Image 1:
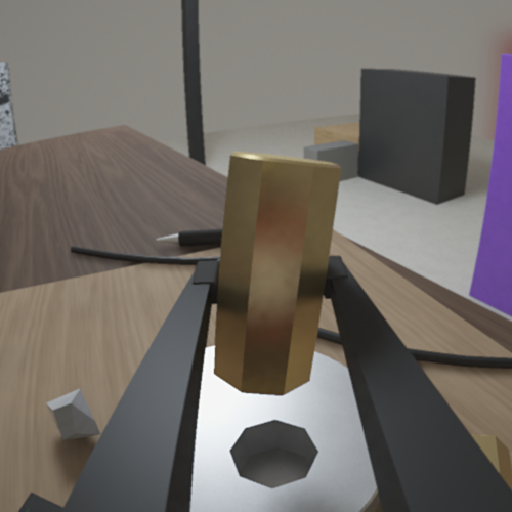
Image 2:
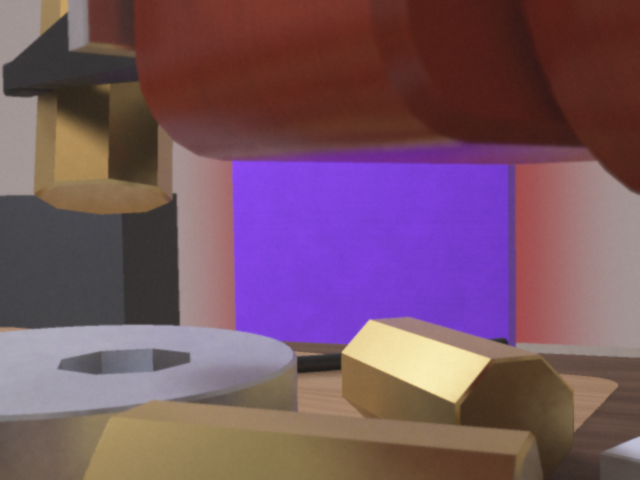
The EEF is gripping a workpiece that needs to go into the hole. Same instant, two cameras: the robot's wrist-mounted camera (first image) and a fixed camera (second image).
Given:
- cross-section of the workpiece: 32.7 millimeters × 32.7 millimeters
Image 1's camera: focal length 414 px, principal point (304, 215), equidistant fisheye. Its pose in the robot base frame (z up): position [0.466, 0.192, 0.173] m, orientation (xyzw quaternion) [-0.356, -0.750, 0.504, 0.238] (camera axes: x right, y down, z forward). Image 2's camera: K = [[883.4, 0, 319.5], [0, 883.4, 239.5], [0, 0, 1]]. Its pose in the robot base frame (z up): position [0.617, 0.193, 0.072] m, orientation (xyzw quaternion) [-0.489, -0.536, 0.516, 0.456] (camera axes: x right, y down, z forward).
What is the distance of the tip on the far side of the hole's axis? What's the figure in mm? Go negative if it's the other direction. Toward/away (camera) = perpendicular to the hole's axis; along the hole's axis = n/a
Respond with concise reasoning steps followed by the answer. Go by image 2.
Image 2: tip at (104, 199), hole at (126, 360)
Image 1: tip at (261, 370), hole at (273, 451)
Let g be the gap along the axis, d the offset away from image 2's camera, and s the offset to the right in image 2
s ≈ -4.5 mm
In image 2 it looks 42.0 mm out along the axis: 0.98 g + 0.18 d = 42.0
In image 1 it looks 29.2 mm out along the axis: 0.58 g + 0.73 d - 0.37 s = 29.2
Solving: g = 42.1 mm, d = 4.3 mm
Final answer: 4.3

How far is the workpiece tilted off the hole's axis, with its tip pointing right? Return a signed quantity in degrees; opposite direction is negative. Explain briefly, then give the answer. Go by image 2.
Tip at (104, 199)
30 mm back along its center line: (106, 91)
If it were straight, that would be at (101, 84)
The difference has a component of 5.5 px right
At about 3.89 px/mm, that's 5.5 / 3.89 = 1.4 mm
Its upper end leans asin(1.4 / 30) = 3° that way, so its tip points left
Final answer: -3

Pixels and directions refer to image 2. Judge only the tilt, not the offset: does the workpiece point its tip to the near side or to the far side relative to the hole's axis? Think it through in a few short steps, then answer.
If it were straight, the workpiece would be seen about 90° from end-on
It's seen about 104° from end-on
Its upper end leans 104 - 90 = 14° to the far side, so its tip points to the near side
Final answer: Near side

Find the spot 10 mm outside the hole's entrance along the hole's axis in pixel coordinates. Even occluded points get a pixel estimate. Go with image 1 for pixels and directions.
(272, 437)

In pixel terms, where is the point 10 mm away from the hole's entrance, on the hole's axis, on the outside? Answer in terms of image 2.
(125, 322)

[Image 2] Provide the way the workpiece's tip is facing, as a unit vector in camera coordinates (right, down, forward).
[0.03, 0.98, -0.20]

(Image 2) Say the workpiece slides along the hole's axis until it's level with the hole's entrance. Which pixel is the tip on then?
(108, 358)

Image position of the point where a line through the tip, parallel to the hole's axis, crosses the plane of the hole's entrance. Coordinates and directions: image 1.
(268, 440)

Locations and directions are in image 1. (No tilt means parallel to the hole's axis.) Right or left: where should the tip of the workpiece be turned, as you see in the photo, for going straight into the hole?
right
